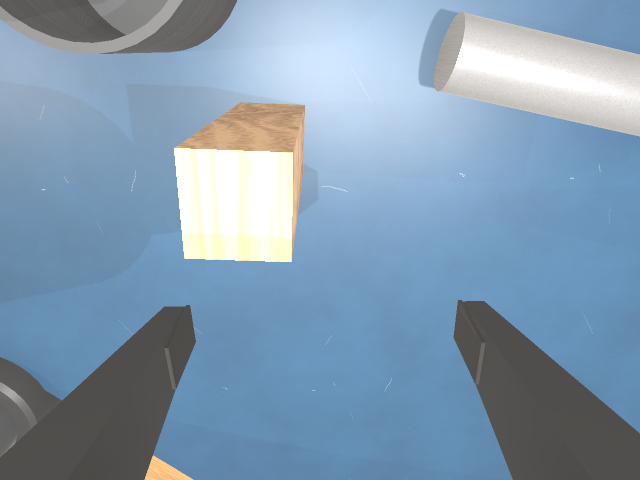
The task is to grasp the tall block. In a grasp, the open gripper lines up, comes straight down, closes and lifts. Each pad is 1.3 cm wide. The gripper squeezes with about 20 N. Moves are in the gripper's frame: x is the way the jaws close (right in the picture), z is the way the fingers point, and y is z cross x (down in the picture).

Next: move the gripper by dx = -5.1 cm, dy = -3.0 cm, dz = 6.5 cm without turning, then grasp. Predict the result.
A finger hits the tall block on the way in.
